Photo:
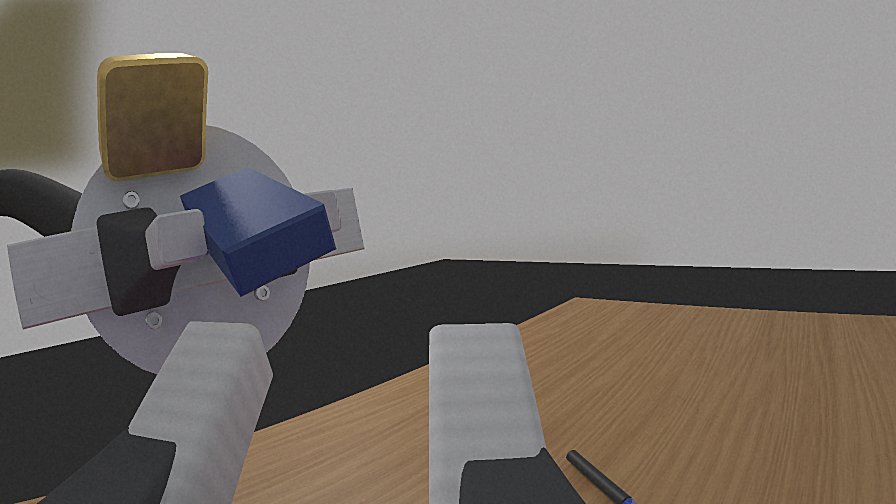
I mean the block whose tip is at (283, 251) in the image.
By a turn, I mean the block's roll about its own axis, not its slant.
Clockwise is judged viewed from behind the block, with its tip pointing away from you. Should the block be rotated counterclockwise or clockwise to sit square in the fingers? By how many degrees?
Counterclockwise, 16°
